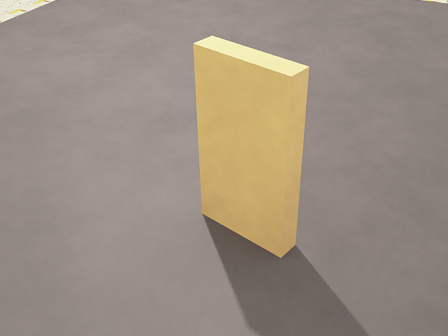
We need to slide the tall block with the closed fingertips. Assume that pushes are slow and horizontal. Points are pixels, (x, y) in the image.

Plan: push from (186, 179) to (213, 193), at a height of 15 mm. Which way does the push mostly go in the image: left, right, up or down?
right

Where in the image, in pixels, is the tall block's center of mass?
(247, 150)

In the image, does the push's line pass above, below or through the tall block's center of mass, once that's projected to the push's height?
Through it

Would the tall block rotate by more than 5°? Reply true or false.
false
